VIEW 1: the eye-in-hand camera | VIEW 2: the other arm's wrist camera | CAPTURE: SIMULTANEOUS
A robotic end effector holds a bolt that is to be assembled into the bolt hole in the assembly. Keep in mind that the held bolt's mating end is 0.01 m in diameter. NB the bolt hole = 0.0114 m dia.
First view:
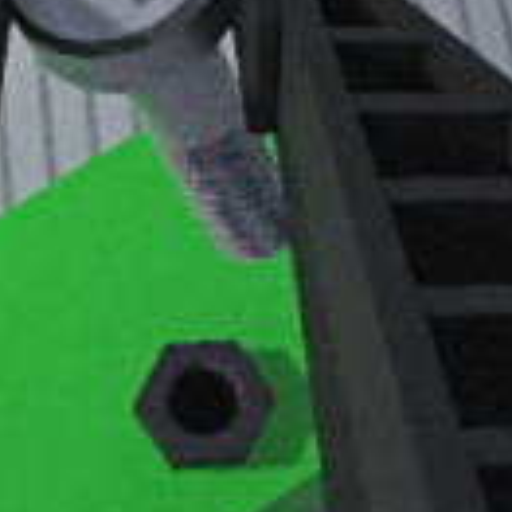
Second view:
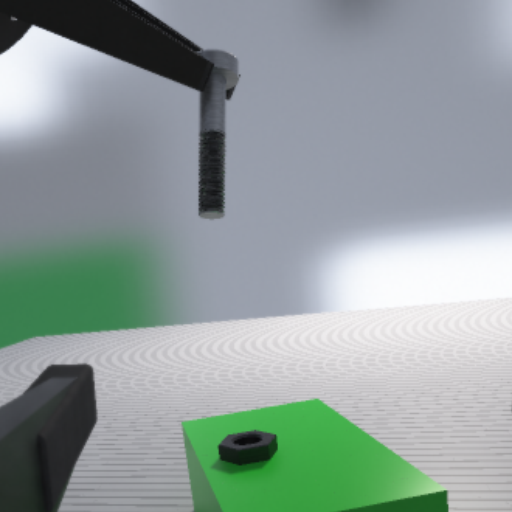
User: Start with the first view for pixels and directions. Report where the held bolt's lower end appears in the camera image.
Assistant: (254, 222)
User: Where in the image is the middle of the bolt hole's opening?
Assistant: (205, 399)
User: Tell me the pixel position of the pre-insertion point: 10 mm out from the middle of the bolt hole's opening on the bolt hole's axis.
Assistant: (208, 383)
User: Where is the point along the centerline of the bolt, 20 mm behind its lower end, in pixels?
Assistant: (214, 146)
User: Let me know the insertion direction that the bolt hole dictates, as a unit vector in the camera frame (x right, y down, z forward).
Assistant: [0.00, 0.50, 0.86]
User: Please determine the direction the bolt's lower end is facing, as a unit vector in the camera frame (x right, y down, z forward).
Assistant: [0.28, 0.51, 0.82]
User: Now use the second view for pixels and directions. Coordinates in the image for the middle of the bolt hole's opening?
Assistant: (247, 439)
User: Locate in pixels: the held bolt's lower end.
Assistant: (211, 215)
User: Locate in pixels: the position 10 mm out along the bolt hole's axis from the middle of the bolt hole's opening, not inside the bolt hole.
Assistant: (244, 415)
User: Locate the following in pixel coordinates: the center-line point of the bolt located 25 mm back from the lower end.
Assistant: (212, 148)
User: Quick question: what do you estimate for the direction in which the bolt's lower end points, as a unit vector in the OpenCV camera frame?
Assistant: [-0.01, 1.00, -0.01]
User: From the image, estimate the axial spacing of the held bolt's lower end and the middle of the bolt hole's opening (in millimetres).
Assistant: 86.9 mm
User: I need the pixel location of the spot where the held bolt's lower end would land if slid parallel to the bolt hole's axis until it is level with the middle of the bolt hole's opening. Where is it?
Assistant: (239, 439)
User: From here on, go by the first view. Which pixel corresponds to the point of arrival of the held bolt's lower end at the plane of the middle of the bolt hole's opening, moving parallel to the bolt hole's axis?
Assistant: (211, 416)
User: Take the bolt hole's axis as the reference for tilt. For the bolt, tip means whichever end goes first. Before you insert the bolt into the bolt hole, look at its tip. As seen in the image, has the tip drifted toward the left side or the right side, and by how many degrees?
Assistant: The right side, 16 degrees
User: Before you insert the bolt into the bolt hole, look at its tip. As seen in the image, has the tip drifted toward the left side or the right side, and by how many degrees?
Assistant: The right side, 16 degrees
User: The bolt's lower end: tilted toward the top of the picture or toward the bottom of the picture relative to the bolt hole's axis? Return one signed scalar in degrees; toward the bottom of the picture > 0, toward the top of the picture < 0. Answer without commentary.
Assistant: +1
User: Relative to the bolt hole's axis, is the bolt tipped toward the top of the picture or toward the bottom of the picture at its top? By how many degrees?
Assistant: up, 1 deg
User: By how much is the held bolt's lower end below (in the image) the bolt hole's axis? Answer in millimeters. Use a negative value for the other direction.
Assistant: +2.9
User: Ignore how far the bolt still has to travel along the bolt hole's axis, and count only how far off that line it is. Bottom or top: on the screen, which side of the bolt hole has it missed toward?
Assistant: bottom
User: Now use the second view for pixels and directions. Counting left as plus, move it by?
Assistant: -3.0 mm
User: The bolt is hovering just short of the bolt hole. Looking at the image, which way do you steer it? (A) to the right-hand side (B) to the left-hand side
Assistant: A
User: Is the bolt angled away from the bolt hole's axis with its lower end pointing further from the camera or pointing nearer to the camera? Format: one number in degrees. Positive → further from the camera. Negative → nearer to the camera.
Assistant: -14
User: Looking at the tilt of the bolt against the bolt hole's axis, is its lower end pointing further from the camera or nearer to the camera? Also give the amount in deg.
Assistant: nearer, 14 deg
